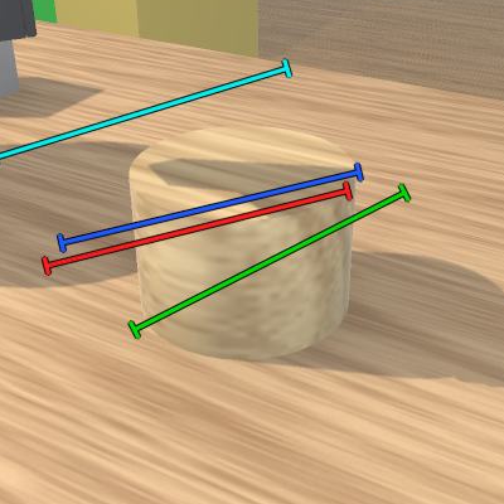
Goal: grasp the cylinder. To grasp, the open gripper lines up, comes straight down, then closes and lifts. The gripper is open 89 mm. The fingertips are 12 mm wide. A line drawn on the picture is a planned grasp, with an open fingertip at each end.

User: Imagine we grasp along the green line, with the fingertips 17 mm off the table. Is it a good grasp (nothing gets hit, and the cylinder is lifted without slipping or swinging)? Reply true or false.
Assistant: true
